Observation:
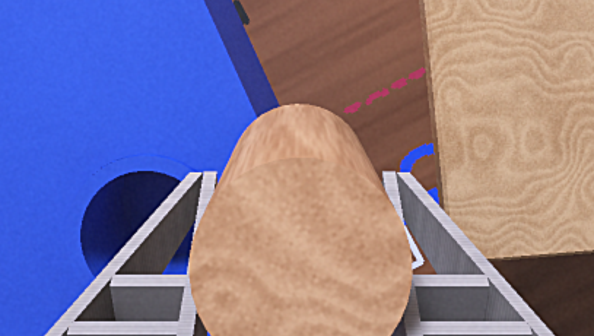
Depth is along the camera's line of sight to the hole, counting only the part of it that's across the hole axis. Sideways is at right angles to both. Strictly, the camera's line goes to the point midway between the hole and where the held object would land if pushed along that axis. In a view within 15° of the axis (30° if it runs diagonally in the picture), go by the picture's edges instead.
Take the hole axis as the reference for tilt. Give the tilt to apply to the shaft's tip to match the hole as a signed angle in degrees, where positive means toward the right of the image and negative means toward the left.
+2°

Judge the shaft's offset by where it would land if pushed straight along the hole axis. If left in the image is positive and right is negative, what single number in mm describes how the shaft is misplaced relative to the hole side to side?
-14.6 mm

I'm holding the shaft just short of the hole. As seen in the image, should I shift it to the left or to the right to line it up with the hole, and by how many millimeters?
To the left, 14.6 mm

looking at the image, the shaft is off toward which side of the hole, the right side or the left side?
the right side

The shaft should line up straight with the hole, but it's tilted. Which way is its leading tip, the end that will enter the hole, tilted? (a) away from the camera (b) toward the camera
a

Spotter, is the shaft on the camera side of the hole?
Yes

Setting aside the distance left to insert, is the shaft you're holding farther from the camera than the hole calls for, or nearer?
Nearer

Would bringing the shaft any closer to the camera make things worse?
Yes
